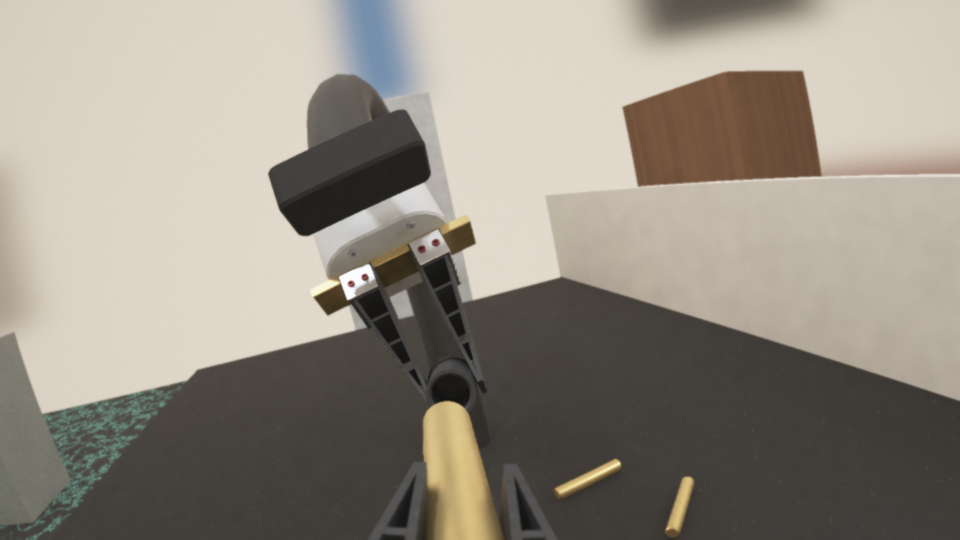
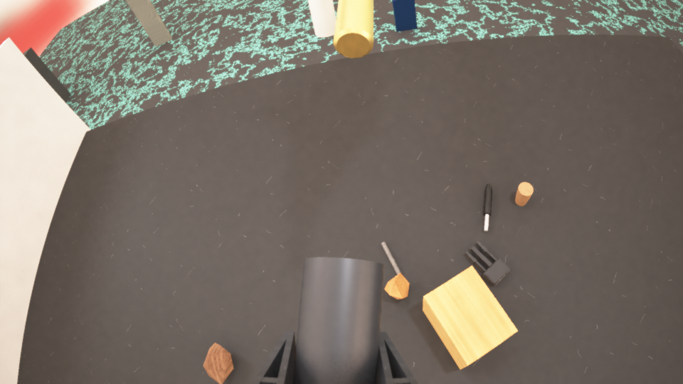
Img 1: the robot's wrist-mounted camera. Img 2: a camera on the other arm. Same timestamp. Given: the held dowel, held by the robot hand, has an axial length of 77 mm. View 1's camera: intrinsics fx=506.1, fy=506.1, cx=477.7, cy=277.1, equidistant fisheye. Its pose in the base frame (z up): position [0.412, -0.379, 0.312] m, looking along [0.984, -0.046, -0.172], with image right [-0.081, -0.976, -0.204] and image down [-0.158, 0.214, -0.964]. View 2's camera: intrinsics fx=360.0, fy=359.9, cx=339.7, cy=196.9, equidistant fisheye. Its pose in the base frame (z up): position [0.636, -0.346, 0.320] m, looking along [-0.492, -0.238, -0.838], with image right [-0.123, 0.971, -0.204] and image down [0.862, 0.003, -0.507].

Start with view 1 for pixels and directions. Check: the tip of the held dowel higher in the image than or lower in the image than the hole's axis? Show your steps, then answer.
Tip at [446, 422], hole at [450, 394]
Gap along the axis ≈ 67.9 mm
Pushed straight in, it lands at [451, 384]
Its miss has a component of 10.0 px toward the top of the picture
Scale that way ≈ 2.39 px/mm
Offset = 10.0 / 2.39 = 4.2 mm
Final answer: Higher

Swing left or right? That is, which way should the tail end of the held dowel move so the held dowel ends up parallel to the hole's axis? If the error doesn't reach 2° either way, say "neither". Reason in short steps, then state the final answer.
Tip at [446, 422]
50 mm back along its center line: [460, 515]
If it were straight, that would be at [439, 484]
The difference has a component of 20.7 px right
At about 5.49 px/mm, that's 20.7 / 5.49 = 3.8 mm
Its tail end leans asin(3.8 / 50) = 4° that way, so its tip points left
Final answer: Left

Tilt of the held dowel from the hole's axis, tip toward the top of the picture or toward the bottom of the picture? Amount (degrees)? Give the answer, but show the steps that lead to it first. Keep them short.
Tip at [446, 422]
50 mm back along its center line: [460, 515]
If it were straight, that would be at [439, 484]
The difference has a component of 32.7 px toward the bottom of the picture
At about 4.93 px/mm, that's 32.7 / 4.93 = 6.6 mm
Its tail end leans asin(6.6 / 50) = 8° that way, so its tip points toward the top of the picture
Final answer: Up, 8°
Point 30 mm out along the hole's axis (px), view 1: [449, 409]
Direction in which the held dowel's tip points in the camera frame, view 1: [-0.11, -0.08, 0.99]
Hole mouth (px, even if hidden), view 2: [344, 263]
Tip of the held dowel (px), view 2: [353, 45]
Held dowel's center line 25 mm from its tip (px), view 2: [355, 4]
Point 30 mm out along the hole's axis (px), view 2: [351, 156]
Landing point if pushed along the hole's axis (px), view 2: [336, 261]

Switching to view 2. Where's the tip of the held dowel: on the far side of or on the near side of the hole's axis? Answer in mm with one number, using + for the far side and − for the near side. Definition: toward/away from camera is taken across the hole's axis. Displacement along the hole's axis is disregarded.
-3.7

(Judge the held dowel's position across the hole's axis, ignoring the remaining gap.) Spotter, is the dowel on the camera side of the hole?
Yes
